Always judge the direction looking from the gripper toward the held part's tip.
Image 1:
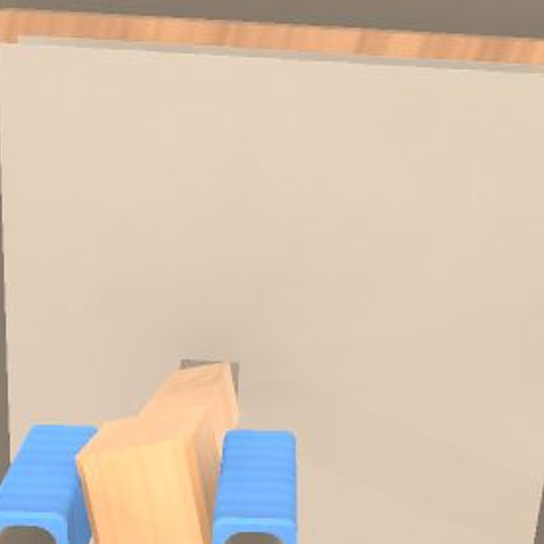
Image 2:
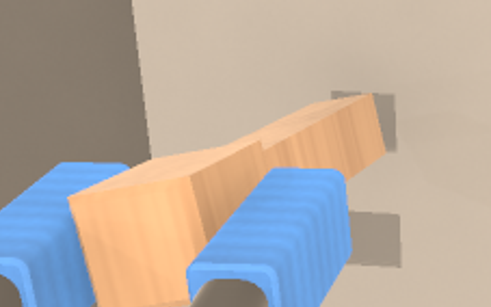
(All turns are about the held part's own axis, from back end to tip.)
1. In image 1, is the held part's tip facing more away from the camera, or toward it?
away
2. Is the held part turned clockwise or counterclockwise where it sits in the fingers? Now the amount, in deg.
counterclockwise, 12°
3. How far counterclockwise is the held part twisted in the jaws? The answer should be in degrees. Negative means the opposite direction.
12
